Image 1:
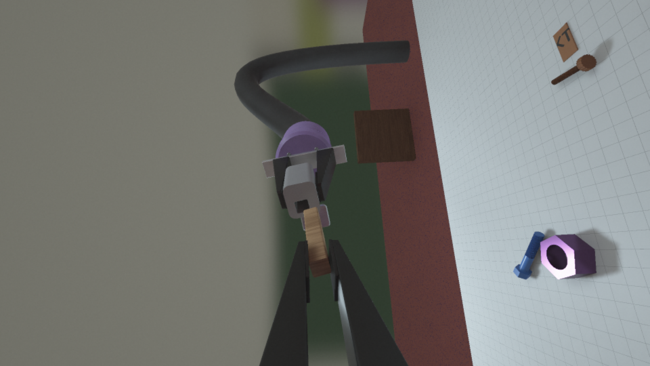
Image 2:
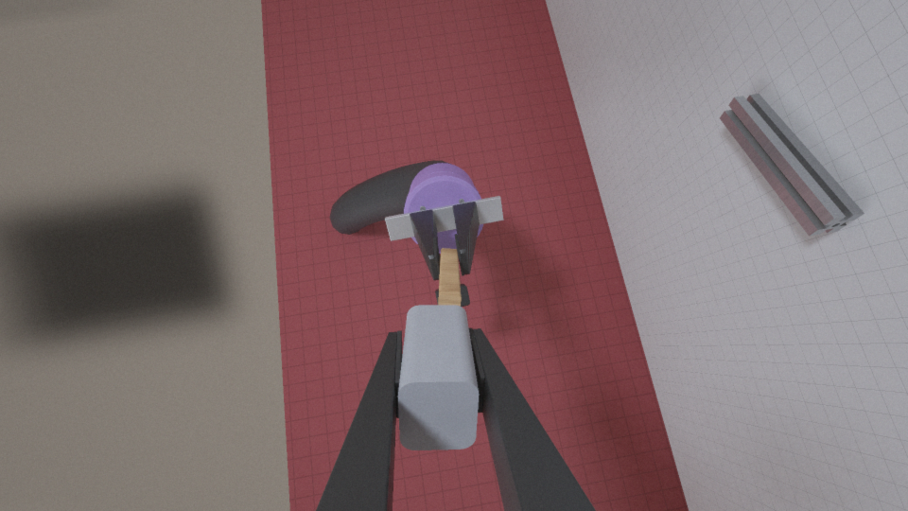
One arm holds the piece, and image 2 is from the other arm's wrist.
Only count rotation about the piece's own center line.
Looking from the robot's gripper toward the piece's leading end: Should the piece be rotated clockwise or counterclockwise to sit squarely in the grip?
Clockwise
